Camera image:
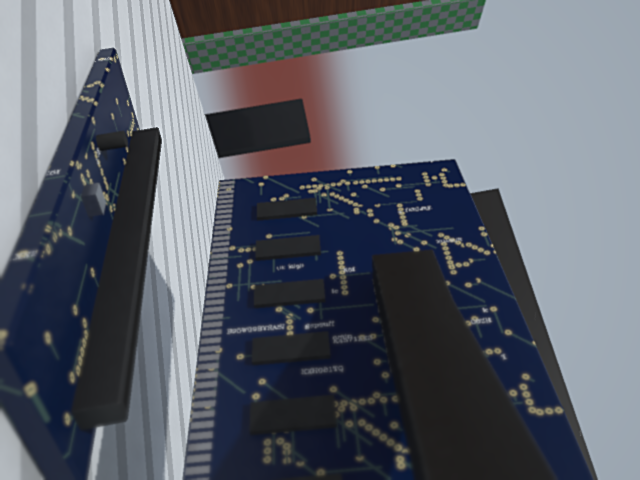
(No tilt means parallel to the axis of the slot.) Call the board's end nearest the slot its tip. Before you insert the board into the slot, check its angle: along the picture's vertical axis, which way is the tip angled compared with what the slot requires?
Up
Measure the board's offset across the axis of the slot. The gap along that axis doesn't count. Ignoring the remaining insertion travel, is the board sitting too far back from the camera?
No.
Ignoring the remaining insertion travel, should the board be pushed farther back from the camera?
Yes.
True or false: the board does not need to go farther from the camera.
False
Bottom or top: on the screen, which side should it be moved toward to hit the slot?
top
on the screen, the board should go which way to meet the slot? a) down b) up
b
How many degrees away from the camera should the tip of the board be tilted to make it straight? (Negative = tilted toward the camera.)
-3.4°
